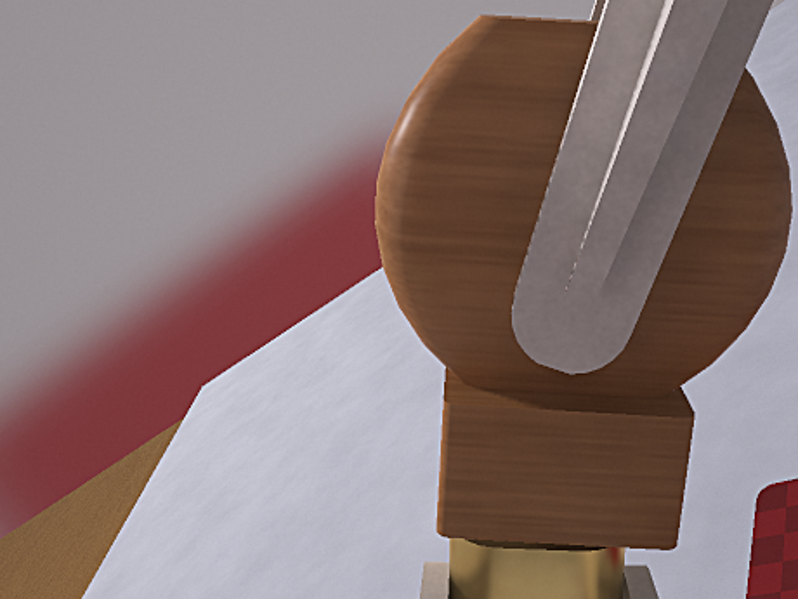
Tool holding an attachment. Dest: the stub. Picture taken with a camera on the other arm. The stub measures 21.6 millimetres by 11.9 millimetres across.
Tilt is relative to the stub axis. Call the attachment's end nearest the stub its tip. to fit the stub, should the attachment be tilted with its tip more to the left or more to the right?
right
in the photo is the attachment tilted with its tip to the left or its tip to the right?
left
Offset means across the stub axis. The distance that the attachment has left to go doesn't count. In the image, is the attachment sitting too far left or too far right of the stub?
Right
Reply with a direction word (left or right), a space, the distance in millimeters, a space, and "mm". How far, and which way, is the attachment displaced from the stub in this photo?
right 1.5 mm
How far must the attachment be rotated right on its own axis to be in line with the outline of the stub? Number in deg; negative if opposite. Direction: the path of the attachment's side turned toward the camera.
-3
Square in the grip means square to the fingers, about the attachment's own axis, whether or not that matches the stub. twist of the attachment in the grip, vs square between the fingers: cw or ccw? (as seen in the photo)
ccw
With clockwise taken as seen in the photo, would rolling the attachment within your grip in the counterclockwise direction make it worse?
Yes
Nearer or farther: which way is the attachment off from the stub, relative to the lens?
Nearer
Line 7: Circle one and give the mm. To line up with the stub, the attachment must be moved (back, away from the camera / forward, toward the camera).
Back, away from the camera, 1.6 mm
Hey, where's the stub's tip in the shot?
(537, 518)
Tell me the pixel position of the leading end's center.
(550, 500)
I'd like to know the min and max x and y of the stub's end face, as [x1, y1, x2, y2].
[449, 489, 626, 550]
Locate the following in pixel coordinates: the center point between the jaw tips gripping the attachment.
(553, 325)
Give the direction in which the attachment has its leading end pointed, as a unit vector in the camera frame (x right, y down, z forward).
[-0.06, 0.97, 0.25]
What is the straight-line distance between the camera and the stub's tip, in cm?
11.1 cm
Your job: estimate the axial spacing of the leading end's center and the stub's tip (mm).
3.7
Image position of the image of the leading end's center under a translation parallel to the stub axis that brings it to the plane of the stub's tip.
(549, 527)
